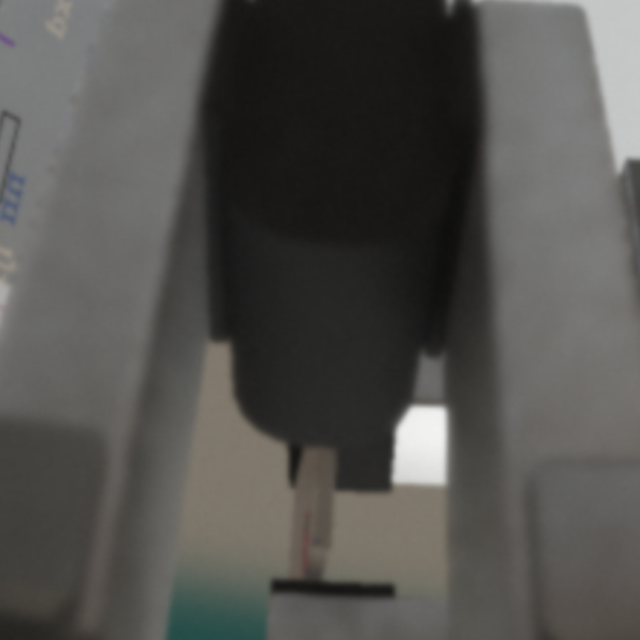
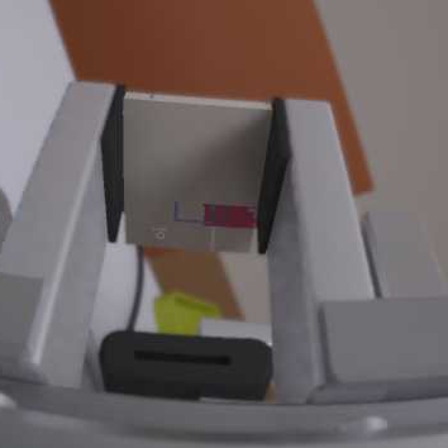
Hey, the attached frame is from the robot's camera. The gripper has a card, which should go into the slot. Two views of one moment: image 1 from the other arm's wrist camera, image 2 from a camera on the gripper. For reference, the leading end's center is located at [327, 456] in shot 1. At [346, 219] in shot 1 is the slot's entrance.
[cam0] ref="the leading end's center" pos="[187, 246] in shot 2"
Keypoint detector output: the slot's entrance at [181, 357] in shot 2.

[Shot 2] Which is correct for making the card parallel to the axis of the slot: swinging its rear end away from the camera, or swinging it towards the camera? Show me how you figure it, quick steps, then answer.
If it were straight, the card would be seen about 41° from end-on
It's seen about 47° from end-on
Its rear end leans 47 - 41 = 6° away from the camera, so its leading end points towards the camera
Final answer: Towards
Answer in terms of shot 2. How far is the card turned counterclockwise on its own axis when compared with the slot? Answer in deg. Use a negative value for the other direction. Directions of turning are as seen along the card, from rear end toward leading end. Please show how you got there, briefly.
Across its leading end, its midline runs from [126, 241] to [249, 250]
Matched to the slot, that would run from [126, 241] to [249, 250]
So it's rolled about 0°
Final answer: 0
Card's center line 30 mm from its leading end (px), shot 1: [298, 556]
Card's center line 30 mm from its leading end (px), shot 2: [197, 110]
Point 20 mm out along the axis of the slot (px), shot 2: [183, 315]
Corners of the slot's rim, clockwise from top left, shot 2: [134, 349], [229, 356], [229, 364], [132, 357]
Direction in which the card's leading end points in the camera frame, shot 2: [-0.09, 0.88, 0.46]
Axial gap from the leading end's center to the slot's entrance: 44.2 mm
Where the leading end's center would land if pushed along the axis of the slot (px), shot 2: [181, 357]
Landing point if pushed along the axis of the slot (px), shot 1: [346, 219]
